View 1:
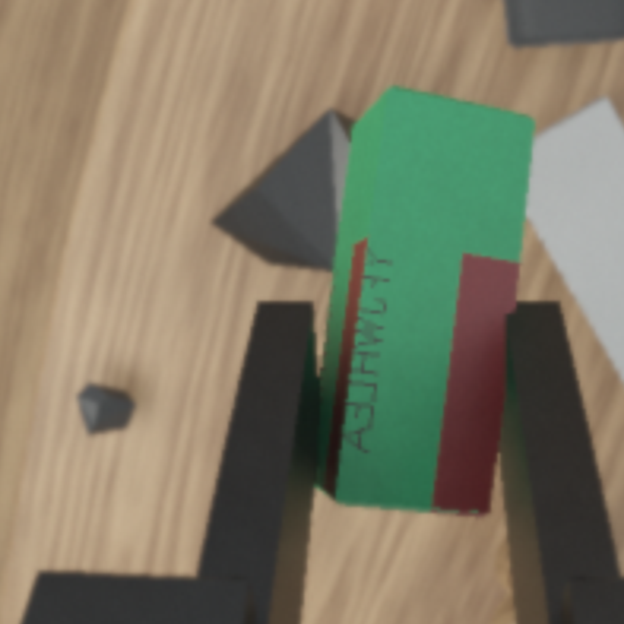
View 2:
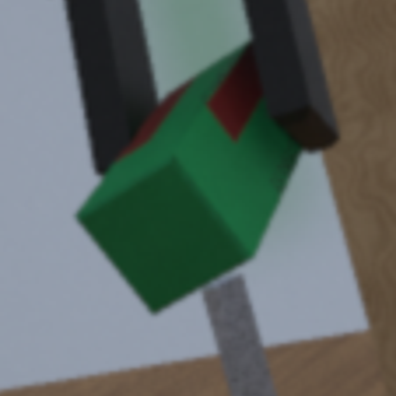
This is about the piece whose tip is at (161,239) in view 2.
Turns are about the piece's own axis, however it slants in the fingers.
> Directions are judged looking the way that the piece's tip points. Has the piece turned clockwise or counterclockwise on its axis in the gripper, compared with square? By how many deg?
clockwise, 16.1°
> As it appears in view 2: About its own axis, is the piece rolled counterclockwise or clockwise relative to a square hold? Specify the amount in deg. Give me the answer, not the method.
counterclockwise, 16.1°
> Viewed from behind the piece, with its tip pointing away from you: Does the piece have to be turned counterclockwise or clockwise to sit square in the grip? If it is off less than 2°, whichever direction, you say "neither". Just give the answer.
counterclockwise
